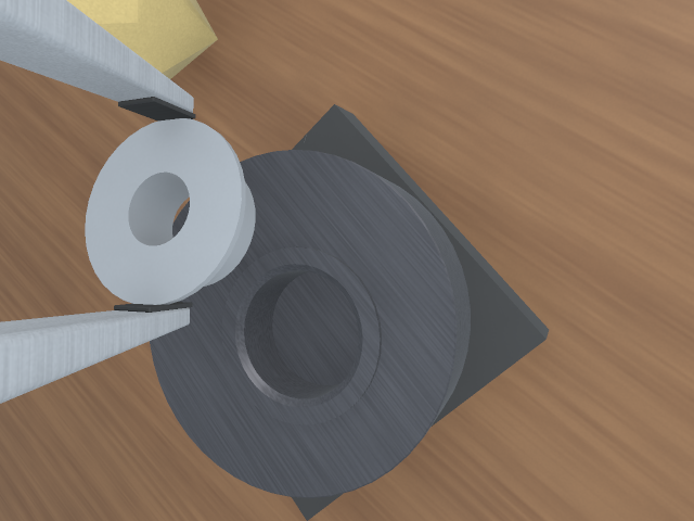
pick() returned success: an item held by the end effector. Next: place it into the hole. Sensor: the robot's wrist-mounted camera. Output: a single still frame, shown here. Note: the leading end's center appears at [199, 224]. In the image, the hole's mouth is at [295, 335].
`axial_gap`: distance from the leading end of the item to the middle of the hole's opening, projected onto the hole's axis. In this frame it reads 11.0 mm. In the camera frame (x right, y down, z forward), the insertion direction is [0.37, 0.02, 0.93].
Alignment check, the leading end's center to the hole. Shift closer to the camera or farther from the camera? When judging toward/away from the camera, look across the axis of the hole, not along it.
Closer
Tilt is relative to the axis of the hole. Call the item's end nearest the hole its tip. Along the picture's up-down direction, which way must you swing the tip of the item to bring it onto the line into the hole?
Upward
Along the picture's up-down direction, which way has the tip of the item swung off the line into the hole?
Downward
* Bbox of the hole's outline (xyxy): [240, 270, 355, 400]
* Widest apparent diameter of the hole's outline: 130 px
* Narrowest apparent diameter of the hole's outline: 114 px
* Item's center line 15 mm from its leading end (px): [166, 211]
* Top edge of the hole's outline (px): [292, 270]
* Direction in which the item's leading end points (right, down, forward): [0.36, 0.19, 0.91]
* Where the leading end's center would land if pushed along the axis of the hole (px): [221, 226]
